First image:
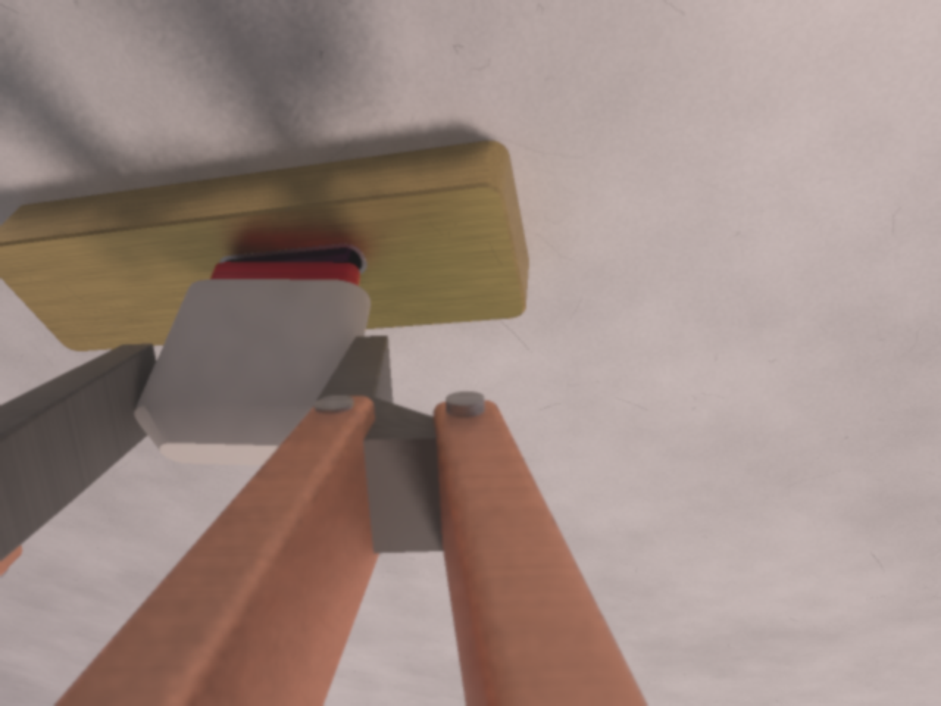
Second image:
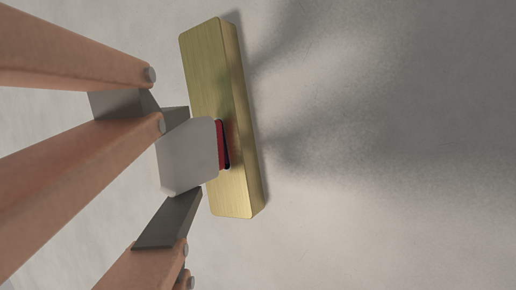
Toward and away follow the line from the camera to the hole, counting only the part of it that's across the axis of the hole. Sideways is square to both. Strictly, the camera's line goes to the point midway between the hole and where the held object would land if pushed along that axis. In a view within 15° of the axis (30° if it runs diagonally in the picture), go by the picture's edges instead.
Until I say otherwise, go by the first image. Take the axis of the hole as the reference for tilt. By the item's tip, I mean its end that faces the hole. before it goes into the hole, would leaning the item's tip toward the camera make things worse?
yes
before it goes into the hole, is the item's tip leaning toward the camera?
yes
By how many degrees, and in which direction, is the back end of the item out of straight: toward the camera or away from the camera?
2°, away from the camera
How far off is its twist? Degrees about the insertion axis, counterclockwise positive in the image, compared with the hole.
-10
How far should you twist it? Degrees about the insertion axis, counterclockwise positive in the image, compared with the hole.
+10
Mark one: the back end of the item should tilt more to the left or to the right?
left
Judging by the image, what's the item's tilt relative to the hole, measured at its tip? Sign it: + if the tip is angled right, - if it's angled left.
-5°
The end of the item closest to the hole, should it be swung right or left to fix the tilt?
It should be swung right.
